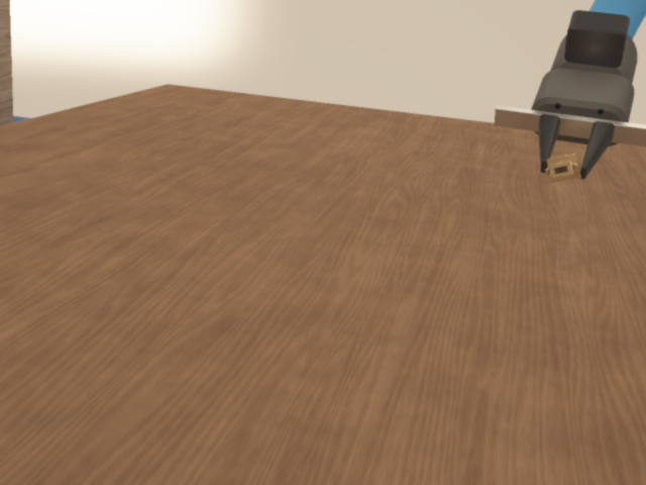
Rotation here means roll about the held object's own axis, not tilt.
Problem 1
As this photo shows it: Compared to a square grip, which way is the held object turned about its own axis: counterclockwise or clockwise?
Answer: Counterclockwise
